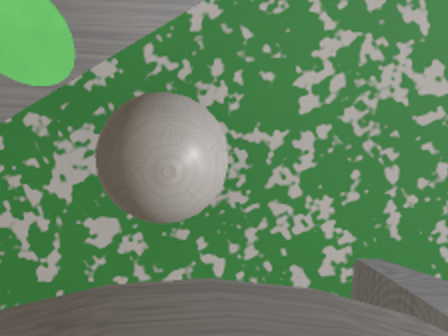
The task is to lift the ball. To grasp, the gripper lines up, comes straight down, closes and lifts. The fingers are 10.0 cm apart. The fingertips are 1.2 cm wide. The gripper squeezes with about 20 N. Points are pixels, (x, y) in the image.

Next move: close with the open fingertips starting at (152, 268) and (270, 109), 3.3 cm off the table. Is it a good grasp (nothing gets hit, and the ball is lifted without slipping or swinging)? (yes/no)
no
